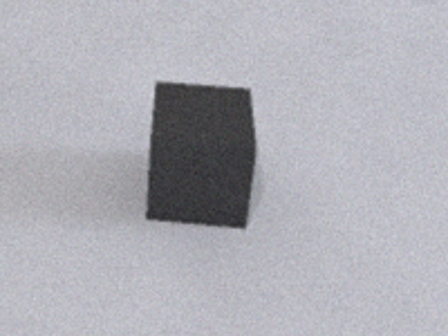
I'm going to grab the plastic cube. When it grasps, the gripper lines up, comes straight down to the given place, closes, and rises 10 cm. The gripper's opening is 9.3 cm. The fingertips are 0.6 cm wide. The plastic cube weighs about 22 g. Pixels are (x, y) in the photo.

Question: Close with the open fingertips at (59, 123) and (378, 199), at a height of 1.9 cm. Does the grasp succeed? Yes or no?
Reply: Yes
